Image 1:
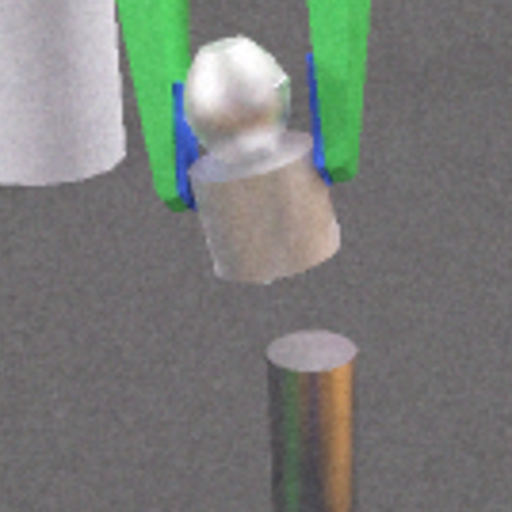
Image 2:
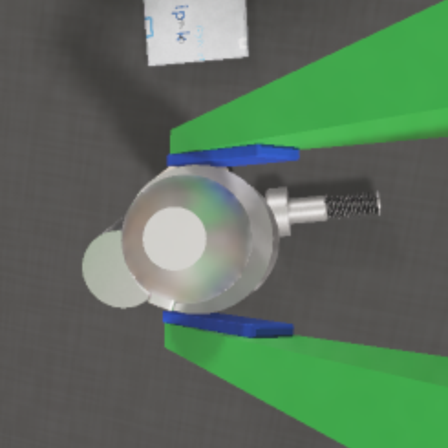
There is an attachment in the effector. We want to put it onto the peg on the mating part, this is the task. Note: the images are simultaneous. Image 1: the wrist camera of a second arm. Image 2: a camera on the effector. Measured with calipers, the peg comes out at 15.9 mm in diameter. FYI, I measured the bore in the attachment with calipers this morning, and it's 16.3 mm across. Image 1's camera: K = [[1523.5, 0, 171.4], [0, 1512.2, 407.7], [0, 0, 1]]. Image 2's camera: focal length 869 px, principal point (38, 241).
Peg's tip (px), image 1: (311, 350)
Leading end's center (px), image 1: (278, 256)
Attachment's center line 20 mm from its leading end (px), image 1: (251, 156)
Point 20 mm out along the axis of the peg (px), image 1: (309, 246)
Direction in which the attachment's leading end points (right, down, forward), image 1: [0.27, 0.87, 0.42]
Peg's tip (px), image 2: (120, 269)
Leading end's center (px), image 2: (211, 239)
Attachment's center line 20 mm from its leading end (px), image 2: (195, 239)
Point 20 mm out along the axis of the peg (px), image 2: (95, 296)
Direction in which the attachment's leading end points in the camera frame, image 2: [0.31, 0.00, 0.95]
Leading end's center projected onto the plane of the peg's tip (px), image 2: (217, 229)
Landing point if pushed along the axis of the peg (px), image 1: (279, 303)
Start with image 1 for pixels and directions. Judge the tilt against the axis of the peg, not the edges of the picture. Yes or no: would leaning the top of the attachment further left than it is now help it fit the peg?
no
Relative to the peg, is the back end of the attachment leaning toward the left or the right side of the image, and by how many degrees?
Toward the left side, 12 degrees
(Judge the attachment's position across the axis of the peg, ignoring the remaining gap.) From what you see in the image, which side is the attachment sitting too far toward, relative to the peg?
The left
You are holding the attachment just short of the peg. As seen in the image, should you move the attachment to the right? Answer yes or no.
Yes
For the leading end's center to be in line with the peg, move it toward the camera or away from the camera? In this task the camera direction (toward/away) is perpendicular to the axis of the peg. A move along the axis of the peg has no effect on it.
Toward
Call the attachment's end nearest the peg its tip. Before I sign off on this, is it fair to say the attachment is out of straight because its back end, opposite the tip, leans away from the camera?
Yes
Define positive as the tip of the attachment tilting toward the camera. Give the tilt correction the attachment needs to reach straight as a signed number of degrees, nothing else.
-2
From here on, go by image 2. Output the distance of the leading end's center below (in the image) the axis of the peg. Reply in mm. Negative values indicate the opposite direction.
-9.5
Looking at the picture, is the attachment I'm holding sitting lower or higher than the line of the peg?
higher
